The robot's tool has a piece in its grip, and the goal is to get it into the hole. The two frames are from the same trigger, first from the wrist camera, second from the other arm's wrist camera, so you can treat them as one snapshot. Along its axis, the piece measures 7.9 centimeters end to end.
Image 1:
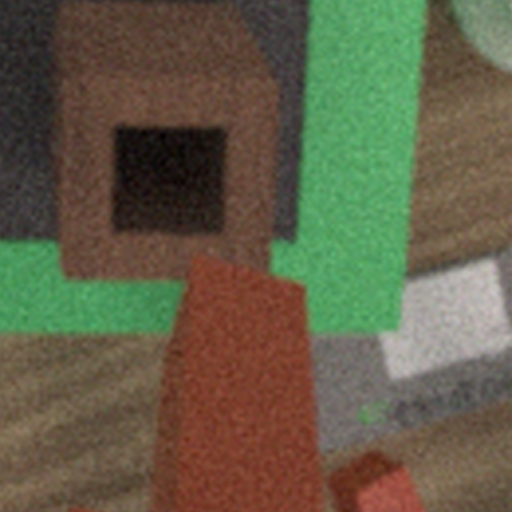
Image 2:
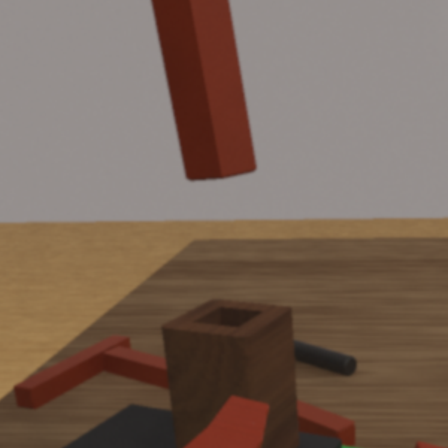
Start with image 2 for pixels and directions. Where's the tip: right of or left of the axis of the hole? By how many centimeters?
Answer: Right, 0.1 cm

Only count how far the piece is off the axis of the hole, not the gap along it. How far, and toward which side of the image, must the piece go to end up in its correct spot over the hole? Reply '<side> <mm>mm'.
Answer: left 1mm

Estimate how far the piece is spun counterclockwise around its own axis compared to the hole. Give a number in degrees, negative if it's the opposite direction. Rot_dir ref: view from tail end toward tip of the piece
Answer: -13

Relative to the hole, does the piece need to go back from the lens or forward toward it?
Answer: Back from the lens, 5 mm.

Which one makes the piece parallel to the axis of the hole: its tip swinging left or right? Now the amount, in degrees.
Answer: Left, 5°

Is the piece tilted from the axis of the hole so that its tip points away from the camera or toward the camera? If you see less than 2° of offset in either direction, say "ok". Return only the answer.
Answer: Toward
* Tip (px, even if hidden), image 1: [233, 318]
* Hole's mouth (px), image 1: [168, 180]
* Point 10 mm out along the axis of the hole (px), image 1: [176, 207]
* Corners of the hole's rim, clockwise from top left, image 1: [113, 124], [228, 126], [223, 235], [110, 234]
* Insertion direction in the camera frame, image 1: [-0.14, -0.36, 0.92]
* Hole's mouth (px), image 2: [228, 316]
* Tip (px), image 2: [222, 176]
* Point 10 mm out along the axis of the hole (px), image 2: [225, 278]
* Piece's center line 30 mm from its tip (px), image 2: [196, 36]
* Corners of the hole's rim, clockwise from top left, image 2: [191, 322], [219, 306], [264, 311], [238, 327]
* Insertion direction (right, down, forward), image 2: [0.02, 0.94, 0.35]
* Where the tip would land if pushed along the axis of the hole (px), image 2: [234, 322]
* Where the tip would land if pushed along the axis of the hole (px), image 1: [200, 210]

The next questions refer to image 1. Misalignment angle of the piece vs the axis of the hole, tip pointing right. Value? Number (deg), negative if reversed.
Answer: 6

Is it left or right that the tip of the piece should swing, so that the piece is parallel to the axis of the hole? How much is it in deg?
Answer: Left, 6°

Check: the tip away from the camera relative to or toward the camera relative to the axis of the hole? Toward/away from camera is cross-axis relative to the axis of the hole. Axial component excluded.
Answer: Away

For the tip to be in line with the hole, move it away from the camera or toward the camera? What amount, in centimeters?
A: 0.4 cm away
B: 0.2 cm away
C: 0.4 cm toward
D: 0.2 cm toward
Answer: C
